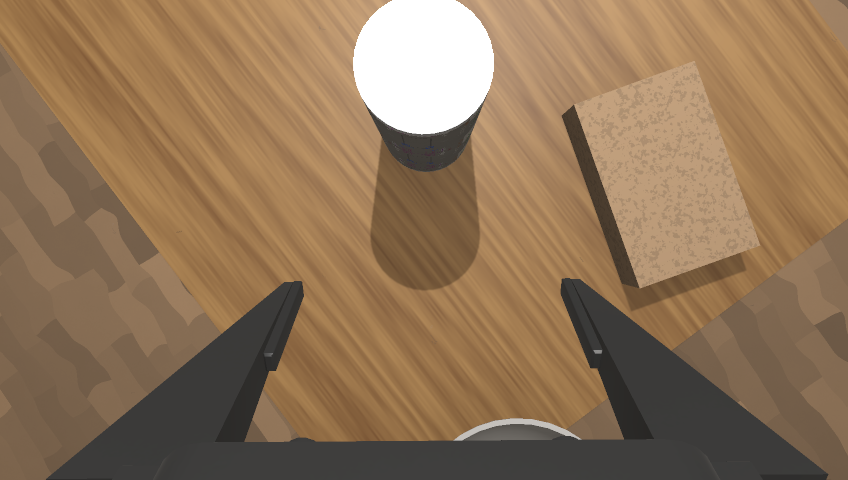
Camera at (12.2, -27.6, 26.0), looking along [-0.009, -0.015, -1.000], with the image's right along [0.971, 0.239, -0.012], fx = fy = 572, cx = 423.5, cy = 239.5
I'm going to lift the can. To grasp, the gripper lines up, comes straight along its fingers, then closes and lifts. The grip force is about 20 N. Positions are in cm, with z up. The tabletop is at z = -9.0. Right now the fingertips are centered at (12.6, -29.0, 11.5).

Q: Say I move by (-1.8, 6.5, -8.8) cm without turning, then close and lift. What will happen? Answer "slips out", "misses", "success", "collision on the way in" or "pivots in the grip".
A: success

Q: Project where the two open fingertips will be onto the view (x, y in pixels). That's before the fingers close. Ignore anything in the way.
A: (345, 102) and (506, 99)

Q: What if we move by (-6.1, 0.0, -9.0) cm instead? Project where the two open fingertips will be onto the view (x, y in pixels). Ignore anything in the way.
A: (207, 231) and (365, 229)

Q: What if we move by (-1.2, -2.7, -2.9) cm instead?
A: (265, 353) and (477, 352)

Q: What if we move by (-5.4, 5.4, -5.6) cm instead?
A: (227, 87) and (412, 84)

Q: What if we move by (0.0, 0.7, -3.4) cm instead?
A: (332, 256) and (540, 254)
